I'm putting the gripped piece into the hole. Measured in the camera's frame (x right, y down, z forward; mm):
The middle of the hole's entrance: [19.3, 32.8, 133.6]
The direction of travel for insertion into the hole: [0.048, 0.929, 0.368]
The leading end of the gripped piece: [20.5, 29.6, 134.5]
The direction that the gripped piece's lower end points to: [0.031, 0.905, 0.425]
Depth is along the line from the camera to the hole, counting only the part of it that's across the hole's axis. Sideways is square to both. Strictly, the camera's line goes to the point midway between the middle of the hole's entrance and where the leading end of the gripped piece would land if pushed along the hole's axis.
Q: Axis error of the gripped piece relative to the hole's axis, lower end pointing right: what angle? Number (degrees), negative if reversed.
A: -1
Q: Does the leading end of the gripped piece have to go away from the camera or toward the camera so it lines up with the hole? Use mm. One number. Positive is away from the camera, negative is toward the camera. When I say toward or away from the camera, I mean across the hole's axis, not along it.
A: -2
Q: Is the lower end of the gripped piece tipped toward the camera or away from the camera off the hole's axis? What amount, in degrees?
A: Away, 3°
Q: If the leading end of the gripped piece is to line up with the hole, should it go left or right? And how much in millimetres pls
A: Left, 1 mm
